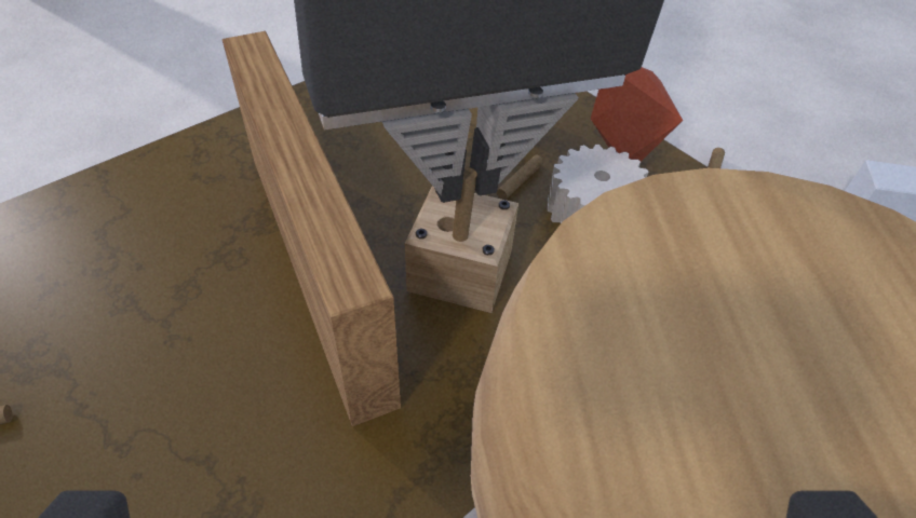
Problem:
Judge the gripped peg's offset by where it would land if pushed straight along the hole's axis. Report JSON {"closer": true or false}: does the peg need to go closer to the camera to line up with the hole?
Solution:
{"closer": false}
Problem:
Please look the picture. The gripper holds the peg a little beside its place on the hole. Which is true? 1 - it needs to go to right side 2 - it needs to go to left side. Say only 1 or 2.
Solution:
2
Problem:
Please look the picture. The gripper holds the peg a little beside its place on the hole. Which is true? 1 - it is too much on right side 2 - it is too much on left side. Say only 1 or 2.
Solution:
1
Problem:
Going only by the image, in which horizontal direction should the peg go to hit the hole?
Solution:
Leftward
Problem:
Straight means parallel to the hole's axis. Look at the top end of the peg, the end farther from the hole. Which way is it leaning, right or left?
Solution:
Right
